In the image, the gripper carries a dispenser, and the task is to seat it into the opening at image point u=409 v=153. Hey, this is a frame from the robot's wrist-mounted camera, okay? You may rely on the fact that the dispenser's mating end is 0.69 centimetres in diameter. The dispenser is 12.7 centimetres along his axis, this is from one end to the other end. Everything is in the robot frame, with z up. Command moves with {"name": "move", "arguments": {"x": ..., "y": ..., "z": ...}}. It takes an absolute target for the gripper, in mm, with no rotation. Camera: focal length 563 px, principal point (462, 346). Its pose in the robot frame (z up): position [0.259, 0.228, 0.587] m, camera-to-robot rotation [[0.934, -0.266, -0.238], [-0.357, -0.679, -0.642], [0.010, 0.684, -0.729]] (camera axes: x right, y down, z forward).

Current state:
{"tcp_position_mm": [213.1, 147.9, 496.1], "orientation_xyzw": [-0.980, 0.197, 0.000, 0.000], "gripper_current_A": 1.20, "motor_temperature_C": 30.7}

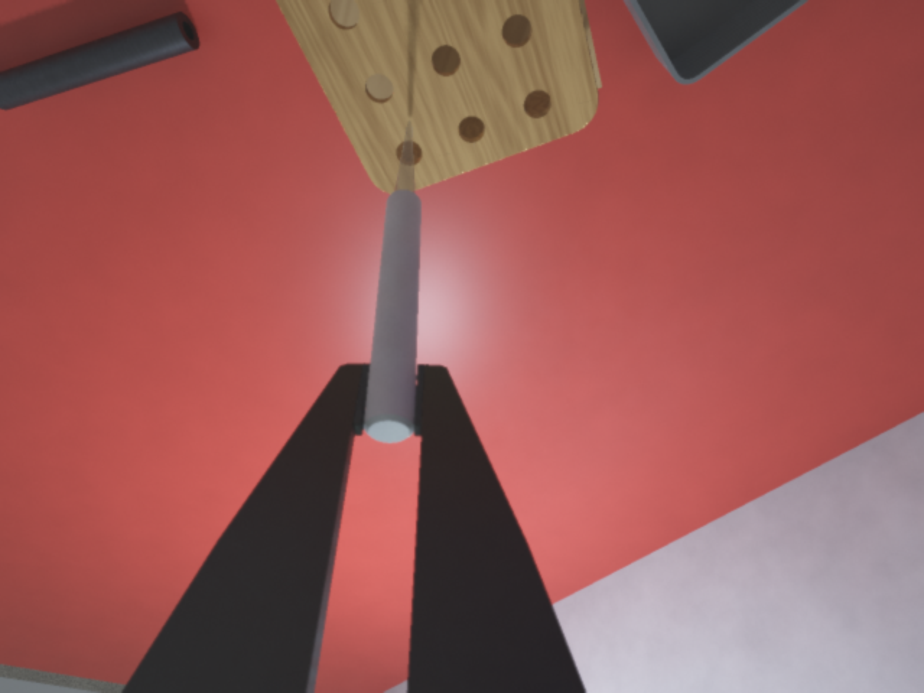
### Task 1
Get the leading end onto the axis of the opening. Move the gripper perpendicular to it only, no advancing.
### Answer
{"name": "move", "arguments": {"x": 208.0, "y": 137.2, "z": 496.1}}
